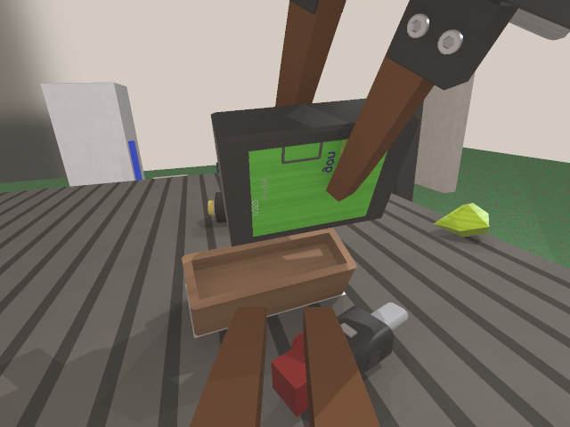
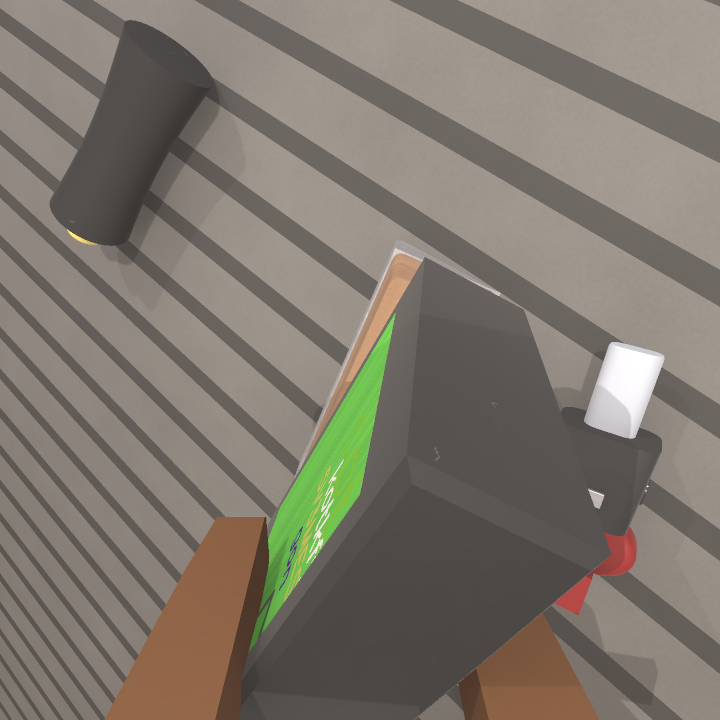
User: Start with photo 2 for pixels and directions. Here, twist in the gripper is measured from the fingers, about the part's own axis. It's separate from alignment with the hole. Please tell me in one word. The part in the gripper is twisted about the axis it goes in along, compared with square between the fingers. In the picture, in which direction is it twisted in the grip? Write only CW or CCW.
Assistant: CW
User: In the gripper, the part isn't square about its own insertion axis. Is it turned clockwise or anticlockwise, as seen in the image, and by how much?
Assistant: clockwise, 26.0°
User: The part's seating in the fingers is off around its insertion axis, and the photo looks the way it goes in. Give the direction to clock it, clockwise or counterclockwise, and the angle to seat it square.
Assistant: counterclockwise, 26.0°
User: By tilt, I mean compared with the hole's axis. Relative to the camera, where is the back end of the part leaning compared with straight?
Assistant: Away from the camera
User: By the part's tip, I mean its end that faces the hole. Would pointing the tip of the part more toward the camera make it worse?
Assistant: Yes
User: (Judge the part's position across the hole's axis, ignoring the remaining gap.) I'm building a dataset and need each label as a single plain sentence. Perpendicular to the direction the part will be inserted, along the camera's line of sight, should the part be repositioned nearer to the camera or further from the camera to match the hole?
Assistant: It should be repositioned further from the camera.
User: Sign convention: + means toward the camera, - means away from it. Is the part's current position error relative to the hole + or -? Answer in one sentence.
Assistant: The error is +.
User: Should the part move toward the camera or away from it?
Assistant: away
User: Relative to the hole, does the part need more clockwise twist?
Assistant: No.
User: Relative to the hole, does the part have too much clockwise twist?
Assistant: Yes.
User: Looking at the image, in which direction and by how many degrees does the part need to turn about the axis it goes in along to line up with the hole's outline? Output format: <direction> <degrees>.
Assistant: counterclockwise 4.8
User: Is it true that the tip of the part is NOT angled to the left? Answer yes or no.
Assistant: yes
